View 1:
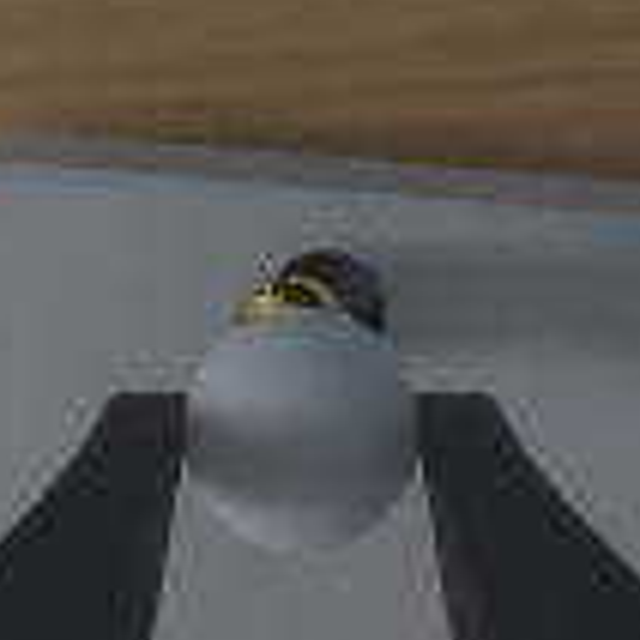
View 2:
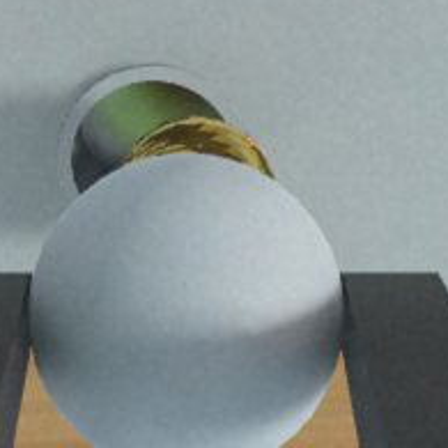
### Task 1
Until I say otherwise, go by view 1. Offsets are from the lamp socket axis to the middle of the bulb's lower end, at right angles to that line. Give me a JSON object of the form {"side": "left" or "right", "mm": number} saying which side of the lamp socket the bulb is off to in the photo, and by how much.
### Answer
{"side": "left", "mm": 4.0}
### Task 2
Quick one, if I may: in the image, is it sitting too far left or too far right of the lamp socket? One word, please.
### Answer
left
